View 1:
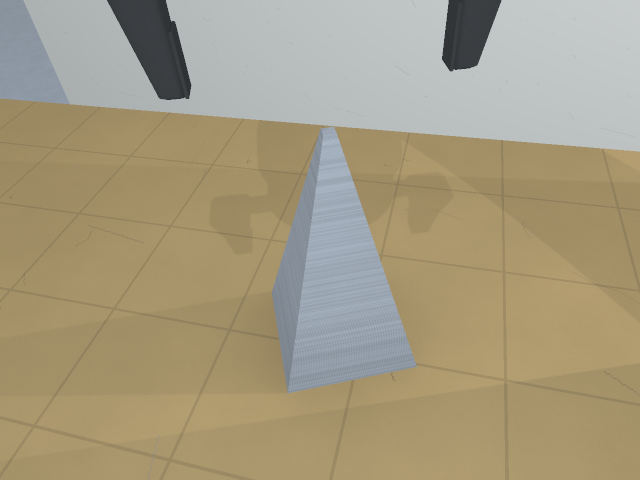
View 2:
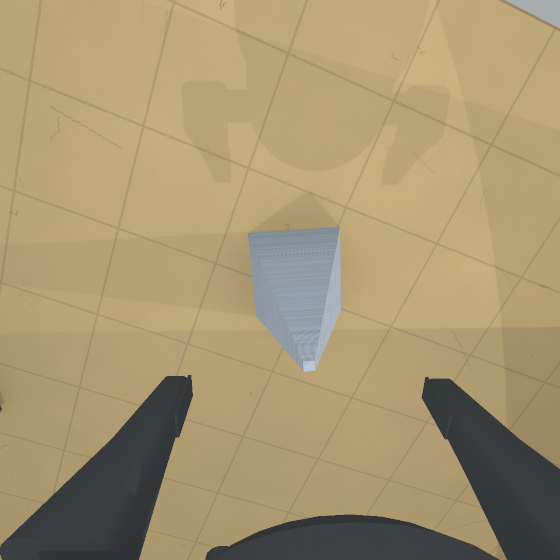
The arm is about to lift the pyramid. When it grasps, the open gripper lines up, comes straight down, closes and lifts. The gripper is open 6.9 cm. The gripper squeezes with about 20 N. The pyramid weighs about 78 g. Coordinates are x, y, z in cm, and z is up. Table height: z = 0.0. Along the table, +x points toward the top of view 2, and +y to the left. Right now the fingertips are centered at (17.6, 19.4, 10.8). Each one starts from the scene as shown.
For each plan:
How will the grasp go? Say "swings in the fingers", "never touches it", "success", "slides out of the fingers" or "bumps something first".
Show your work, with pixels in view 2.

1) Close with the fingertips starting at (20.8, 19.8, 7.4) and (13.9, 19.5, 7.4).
Open fingertips: (293, 249) and (298, 408)
Their height above the table: 7.4 cm
Way in: clear.
The fingers overlap it by 2.0 cm from their tips.
Width at the pads: 1.3 cm
Once gripped, the pads press on it about 15° from head-on.
Weight: about 78 g
Center of mass: (298, 290), 0.3 cm horizontally from the middle of where it's gripped
The pads can hold that.
Answer: success

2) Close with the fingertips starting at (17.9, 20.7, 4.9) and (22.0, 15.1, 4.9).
Open fingertips: (270, 297) and (405, 203)
Their height above the table: 4.9 cm
Way in: a finger hits the pyramid at (275, 309).
Answer: bumps something first

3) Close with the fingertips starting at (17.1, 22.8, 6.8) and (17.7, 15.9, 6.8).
Open fingertips: (216, 334) and (388, 320)
Their height above the table: 6.8 cm
Way in: clear.
The fingers overlap it by 2.6 cm from their tips.
Width at the pads: 1.6 cm
Once gripped, the pads press on it about 15° from head-on.
Weight: about 78 g
Center of mass: (298, 290), 0.1 cm horizontally from the middle of where it's gripped
The pads can hold that.
Answer: success

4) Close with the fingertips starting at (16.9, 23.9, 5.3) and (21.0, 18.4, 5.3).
Open fingertips: (196, 323) and (325, 231)
Their height above the table: 5.3 cm
Way in: clear.
Between the pads: nothing. They close 0.4 cm to the side of it.
Answer: never touches it

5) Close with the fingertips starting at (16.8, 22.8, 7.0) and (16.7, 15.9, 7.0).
Open fingertips: (217, 344) and (389, 345)
Their height above the table: 7.0 cm
Way in: clear.
The fingers overlap it by 2.3 cm from their tips.
Width at the pads: 1.5 cm
Once gripped, the pads press on it about 15° from head-on.
Weight: about 78 g
Center of mass: (298, 290), 0.5 cm horizontally from the middle of where it's gripped
The pads can hold that.
Answer: success
